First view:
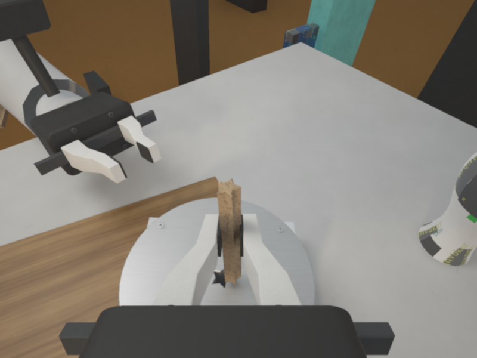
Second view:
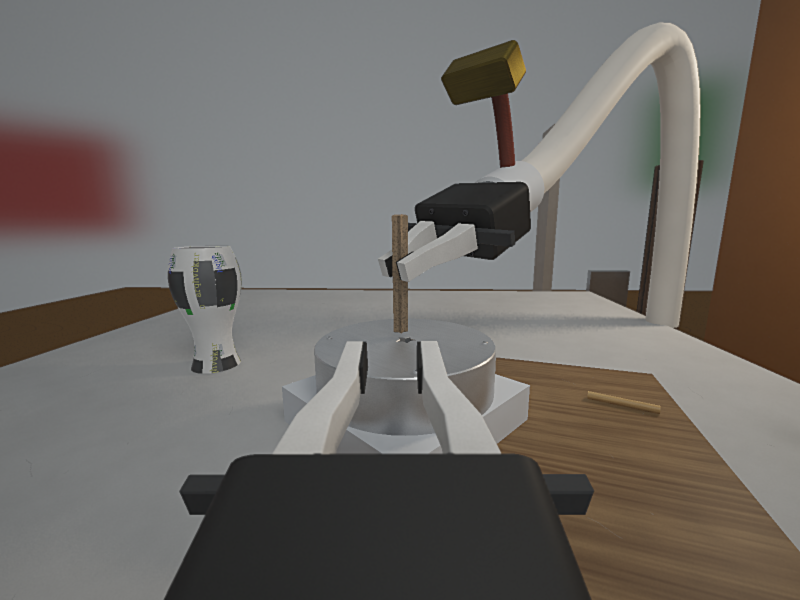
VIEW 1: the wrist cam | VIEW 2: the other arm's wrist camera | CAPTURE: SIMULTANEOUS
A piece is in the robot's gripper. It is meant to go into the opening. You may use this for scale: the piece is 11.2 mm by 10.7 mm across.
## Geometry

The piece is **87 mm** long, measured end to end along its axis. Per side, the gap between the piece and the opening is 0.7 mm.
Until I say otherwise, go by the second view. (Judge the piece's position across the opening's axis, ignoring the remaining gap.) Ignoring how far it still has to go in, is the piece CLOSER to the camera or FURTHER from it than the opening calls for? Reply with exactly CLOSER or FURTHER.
FURTHER
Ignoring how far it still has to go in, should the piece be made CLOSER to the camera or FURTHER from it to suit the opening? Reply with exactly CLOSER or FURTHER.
CLOSER
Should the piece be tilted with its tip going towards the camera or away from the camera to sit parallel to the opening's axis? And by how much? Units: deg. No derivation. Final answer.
5° towards
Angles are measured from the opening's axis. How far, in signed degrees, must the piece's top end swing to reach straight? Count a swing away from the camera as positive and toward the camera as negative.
+5°
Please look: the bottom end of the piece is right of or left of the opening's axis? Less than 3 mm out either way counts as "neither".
left
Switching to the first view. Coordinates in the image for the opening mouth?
(221, 277)
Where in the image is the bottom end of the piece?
(232, 277)
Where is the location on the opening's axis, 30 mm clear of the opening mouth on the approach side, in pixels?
(222, 256)
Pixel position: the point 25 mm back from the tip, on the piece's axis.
(231, 257)
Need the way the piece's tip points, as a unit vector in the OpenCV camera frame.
[0.01, 0.71, 0.71]
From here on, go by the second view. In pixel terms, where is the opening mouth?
(405, 339)
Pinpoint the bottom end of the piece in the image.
(400, 331)
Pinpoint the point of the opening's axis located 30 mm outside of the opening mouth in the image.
(405, 300)
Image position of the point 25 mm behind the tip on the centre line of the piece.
(400, 300)
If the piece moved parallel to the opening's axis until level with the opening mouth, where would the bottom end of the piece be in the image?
(400, 337)
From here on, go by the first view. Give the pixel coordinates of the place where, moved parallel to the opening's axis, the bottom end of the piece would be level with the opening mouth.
(232, 280)
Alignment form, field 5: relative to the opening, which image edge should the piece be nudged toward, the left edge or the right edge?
Left edge
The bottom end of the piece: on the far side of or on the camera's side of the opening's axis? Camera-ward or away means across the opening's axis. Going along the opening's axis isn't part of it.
camera's side
